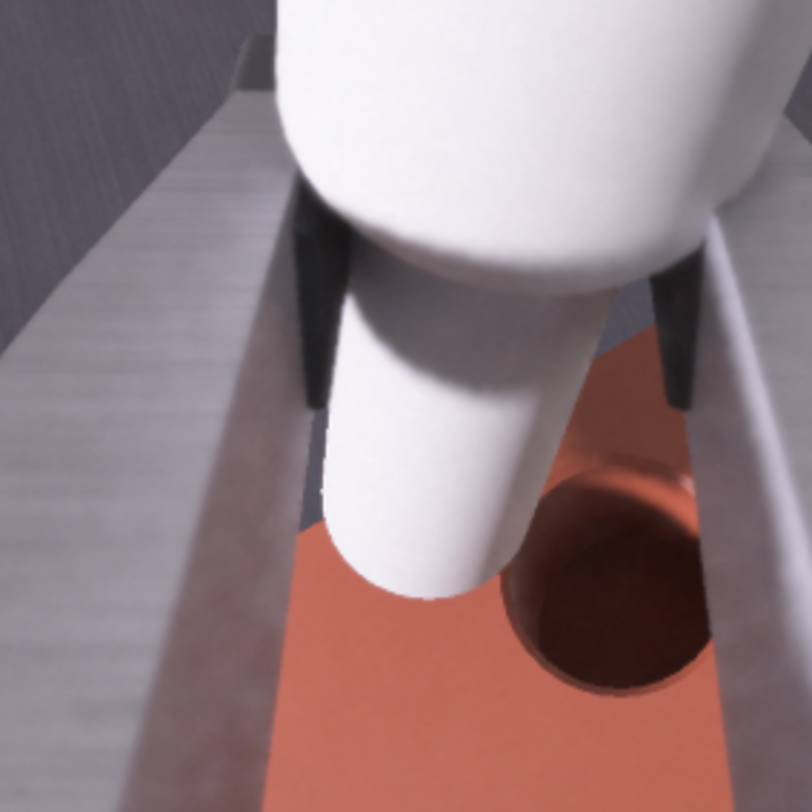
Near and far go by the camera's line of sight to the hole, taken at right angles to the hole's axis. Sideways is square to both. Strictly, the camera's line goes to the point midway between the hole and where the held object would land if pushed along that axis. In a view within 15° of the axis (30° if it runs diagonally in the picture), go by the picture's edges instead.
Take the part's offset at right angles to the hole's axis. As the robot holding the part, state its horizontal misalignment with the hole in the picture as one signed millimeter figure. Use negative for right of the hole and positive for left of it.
+15.5 mm
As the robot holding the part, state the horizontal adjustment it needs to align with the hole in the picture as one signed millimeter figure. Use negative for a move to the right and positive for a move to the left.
-15.5 mm
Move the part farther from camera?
No
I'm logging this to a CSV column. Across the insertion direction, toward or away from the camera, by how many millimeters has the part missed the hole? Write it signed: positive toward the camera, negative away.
-12.0
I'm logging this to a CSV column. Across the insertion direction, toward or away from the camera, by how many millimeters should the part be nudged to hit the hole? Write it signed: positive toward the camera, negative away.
12.0
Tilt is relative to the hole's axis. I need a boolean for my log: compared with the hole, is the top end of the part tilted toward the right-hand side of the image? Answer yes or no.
yes
